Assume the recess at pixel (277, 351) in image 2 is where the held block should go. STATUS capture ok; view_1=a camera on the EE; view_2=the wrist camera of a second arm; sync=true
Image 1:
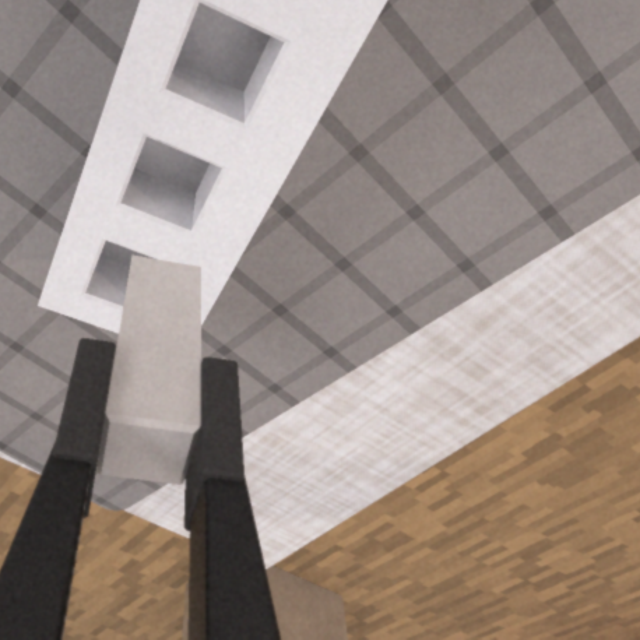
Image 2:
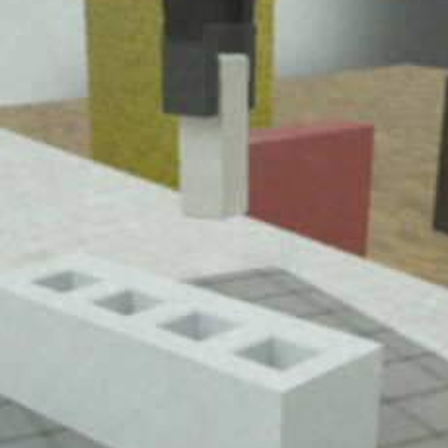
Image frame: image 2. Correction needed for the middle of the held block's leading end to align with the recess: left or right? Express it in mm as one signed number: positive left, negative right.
-22

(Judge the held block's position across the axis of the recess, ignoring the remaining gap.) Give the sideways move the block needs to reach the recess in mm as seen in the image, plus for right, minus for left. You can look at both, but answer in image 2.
+22 mm

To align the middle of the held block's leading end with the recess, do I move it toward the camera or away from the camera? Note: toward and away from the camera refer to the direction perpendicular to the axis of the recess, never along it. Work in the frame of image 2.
Toward

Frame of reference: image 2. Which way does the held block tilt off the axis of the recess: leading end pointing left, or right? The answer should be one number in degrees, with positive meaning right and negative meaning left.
0.5

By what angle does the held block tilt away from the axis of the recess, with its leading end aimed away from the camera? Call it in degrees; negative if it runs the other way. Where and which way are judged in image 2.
-3.1

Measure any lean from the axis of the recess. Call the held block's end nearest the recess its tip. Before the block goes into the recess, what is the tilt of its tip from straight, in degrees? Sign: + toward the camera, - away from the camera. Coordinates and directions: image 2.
+3.1°

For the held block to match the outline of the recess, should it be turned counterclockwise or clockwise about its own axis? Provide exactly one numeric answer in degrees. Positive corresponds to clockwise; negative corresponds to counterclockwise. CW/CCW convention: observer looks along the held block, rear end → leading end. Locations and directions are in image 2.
11.8

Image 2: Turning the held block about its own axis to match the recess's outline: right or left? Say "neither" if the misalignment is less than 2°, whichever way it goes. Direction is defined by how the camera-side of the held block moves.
Left

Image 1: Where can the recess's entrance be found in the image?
(128, 281)

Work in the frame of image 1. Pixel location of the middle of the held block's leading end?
(161, 286)

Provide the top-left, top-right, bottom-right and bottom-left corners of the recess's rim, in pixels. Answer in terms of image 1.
(105, 242), (173, 267), (149, 317), (84, 295)

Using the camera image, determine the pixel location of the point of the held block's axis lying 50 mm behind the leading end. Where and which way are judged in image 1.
(146, 450)

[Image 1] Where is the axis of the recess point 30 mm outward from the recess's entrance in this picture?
(112, 344)

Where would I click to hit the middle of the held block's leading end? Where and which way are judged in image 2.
(214, 215)

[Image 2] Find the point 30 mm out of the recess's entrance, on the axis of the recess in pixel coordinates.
(280, 264)

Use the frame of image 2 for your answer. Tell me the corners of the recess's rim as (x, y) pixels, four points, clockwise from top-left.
(229, 351), (273, 333), (325, 350), (281, 370)

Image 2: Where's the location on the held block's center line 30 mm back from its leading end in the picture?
(213, 123)

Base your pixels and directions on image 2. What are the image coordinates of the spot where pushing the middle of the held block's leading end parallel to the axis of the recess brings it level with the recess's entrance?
(214, 324)

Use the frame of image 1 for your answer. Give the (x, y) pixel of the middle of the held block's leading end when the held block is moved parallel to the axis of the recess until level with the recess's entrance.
(175, 204)
